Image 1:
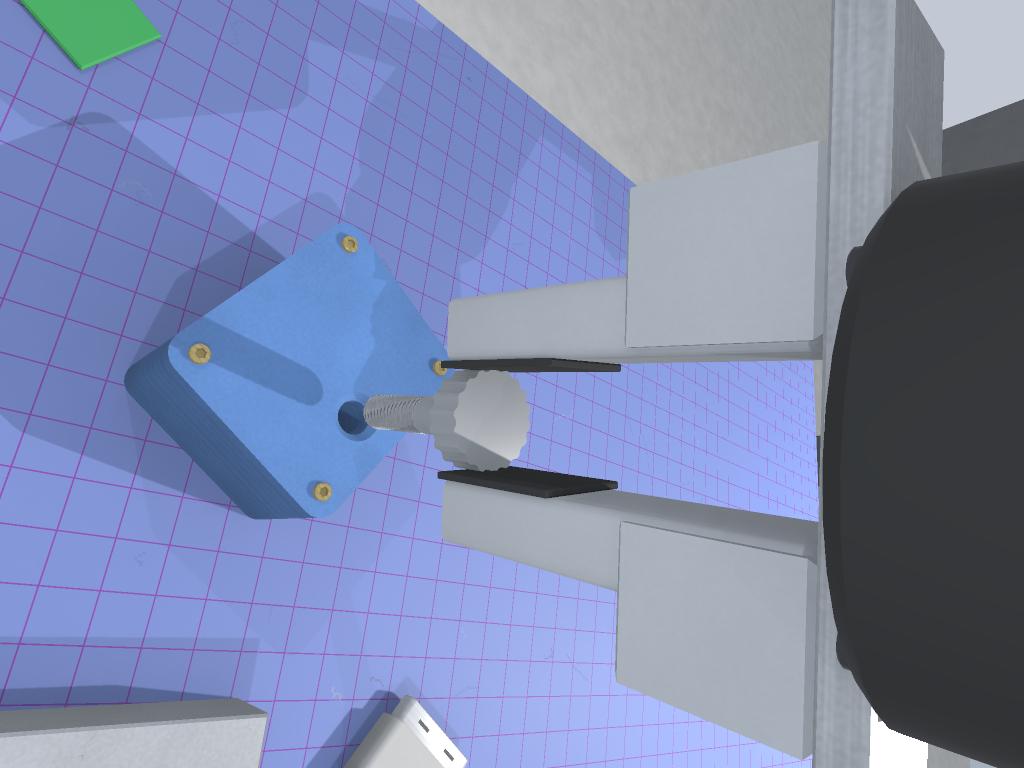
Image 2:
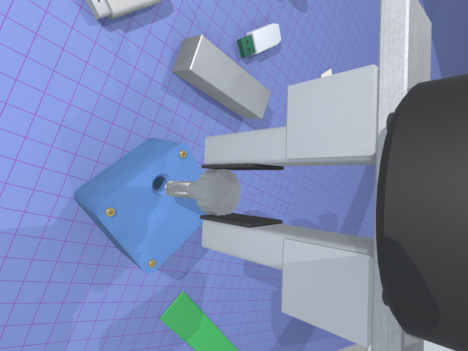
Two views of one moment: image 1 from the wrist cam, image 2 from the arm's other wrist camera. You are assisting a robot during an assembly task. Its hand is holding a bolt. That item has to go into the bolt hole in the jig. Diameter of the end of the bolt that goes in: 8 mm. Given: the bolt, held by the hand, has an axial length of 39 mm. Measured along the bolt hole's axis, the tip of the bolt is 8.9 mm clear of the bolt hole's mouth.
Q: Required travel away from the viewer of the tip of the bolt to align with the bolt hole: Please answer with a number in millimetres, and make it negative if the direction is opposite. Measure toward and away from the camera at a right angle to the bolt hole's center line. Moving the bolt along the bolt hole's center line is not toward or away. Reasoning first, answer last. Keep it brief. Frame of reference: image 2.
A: Image 2: leading end at [171, 188], bolt hole at [161, 184]
Image 1: leading end at [377, 411], bolt hole at [357, 416]
Let g be the gap along the axis, d the offset away from image 2's camera, and s the offset downward in image 2
s ≈ 0.0 mm
In image 2 it looks 4.8 mm out along the axis: 0.54 g + 0.84 d = 4.8
In image 1 it looks 4.6 mm out along the axis: 0.51 g - 0.74 d + 0.43 s = 4.6
Solving: g = 9.0 mm, d = 0.0 mm
So: 0.0
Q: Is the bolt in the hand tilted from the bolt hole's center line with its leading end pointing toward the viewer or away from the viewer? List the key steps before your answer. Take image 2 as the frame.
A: Leading end at [171, 188]
30 mm back along its center line: [210, 191]
If it were straight, that would be at [209, 203]
The difference has a component of 3.3 px toward the viewer
At about 1.76 px/mm, that's 3.3 / 1.76 = 1.9 mm
Its back end leans asin(1.9 / 30) = 4° that way, so its leading end points away from the viewer
So: Away
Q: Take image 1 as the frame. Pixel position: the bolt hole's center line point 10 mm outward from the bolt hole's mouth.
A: [380, 411]
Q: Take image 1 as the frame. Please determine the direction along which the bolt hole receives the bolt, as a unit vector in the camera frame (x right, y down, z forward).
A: [-0.69, 0.16, 0.71]
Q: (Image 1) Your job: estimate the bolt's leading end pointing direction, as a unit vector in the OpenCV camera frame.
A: [-0.70, -0.02, 0.71]
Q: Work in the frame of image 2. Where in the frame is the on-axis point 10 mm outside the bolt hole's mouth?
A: [172, 188]
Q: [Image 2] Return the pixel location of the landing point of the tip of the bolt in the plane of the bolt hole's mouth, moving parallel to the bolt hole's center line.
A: [161, 184]
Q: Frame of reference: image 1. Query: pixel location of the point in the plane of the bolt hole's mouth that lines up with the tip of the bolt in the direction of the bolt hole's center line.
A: [357, 416]
